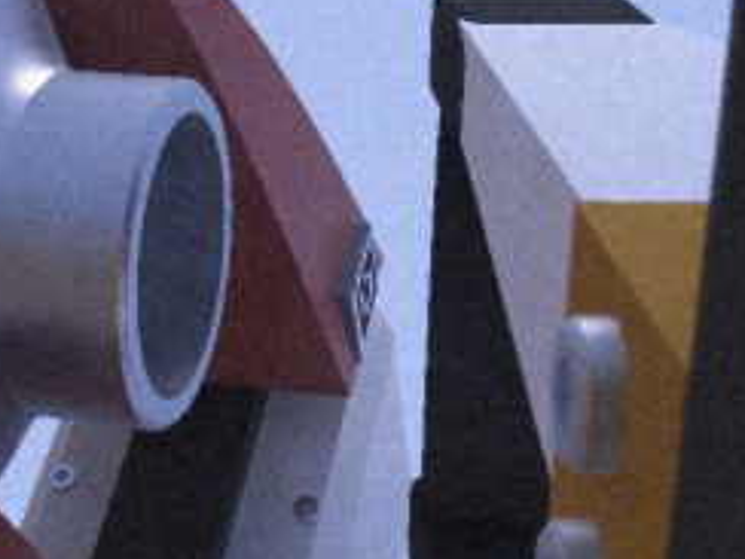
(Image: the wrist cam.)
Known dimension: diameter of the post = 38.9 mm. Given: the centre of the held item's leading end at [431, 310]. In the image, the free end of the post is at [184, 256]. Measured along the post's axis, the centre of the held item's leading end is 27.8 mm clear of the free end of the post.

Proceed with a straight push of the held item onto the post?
No. Swing the held item's back end 3° down in the image and 6° towards the camera, pivoting on its leading end. Move the held item 3.2 mm up in the image and 0.6 mm away from the camera. Then slide it straight on.
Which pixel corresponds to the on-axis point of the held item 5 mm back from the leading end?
[479, 312]
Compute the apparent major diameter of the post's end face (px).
338 px
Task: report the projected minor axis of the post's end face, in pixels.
99 px
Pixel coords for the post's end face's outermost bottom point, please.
[168, 424]
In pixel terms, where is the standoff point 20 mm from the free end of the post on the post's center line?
[362, 273]
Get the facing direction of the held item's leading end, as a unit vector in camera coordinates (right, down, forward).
[-0.99, -0.05, 0.14]
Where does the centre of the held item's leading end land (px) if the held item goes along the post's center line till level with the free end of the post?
[180, 284]
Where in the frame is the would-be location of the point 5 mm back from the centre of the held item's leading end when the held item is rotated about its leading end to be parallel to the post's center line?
[479, 314]
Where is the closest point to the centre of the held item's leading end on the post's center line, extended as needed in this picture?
[435, 280]
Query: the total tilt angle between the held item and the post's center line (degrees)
7°
